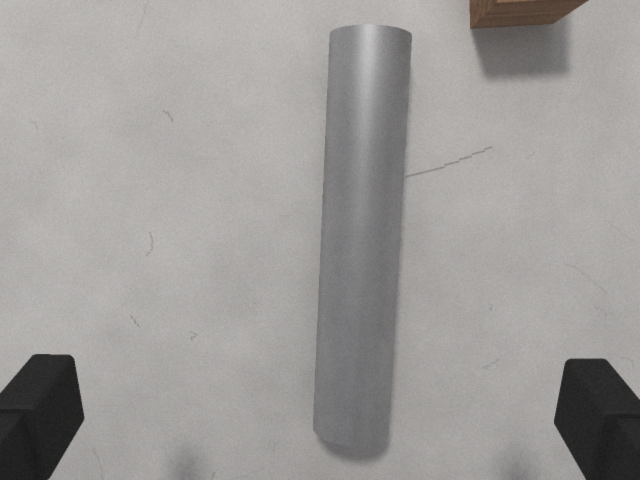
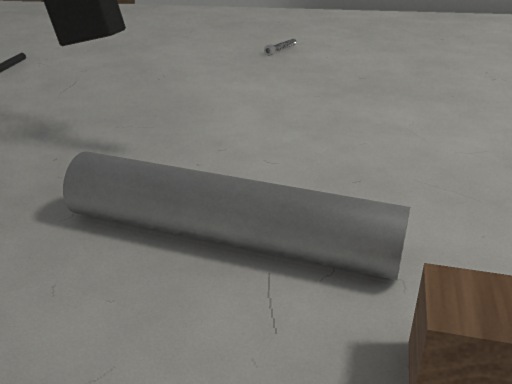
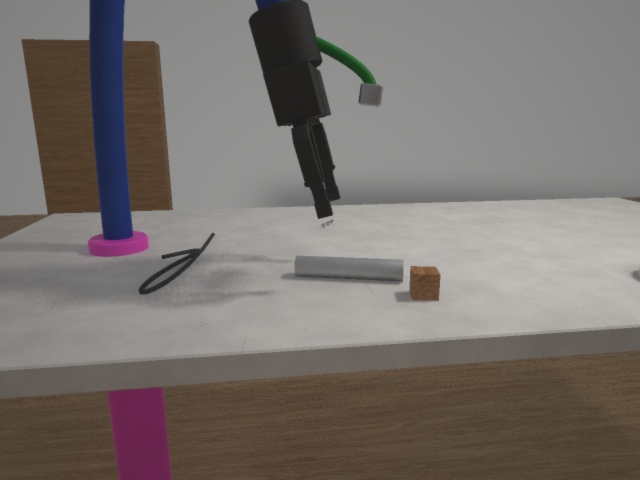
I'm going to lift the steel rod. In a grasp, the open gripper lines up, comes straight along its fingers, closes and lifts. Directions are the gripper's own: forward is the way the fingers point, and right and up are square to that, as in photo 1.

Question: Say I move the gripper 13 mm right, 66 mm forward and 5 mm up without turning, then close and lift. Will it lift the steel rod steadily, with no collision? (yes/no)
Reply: no

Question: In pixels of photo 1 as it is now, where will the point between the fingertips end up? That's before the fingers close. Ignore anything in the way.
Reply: (359, 255)

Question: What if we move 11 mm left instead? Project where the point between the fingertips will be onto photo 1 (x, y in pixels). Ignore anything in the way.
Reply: (271, 389)

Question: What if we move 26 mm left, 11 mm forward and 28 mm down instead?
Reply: (220, 454)
